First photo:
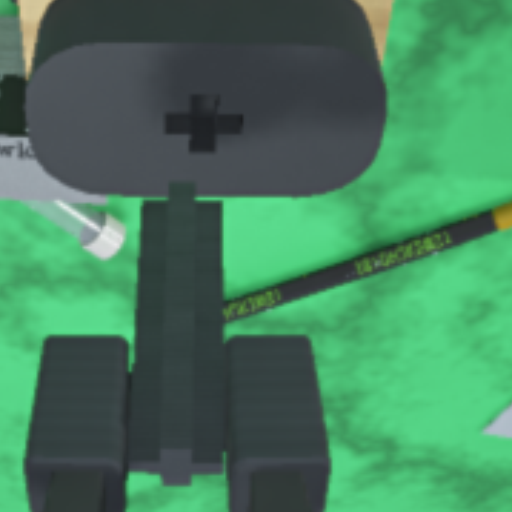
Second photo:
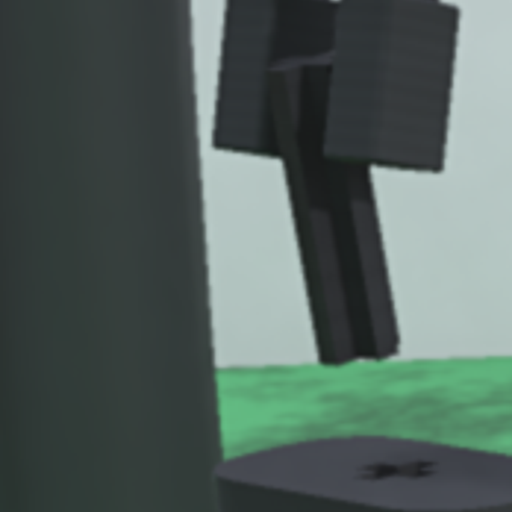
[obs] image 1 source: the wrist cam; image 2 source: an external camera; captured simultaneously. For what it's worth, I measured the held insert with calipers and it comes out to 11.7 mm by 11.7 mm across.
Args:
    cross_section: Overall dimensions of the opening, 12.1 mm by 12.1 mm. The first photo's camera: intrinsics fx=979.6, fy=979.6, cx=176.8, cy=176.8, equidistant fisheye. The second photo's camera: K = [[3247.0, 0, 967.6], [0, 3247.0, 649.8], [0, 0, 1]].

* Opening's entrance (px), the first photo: [203, 124]
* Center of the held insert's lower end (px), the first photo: [182, 207]
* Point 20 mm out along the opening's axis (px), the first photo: [205, 217]
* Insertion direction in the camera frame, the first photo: [0.00, -0.70, 0.72]
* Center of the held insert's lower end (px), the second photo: [360, 354]
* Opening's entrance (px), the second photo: [396, 470]
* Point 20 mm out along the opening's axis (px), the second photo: [384, 327]
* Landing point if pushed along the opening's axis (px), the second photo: [370, 470]
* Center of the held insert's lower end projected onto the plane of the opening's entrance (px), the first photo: [182, 132]

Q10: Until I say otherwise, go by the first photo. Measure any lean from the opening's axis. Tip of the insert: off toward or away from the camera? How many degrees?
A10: Toward, 6°

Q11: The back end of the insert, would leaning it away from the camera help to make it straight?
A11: No

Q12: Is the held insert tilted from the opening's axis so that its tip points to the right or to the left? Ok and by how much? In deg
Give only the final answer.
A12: Right, 1 degree

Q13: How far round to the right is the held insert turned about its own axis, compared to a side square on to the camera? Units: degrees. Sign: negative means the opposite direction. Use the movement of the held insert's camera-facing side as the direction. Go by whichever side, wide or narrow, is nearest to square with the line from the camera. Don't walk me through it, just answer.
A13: -1

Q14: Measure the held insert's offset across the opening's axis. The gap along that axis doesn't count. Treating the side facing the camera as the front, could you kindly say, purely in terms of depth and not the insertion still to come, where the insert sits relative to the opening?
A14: Behind it

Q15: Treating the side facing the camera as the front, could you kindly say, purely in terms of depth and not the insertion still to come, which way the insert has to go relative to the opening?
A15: Toward the front
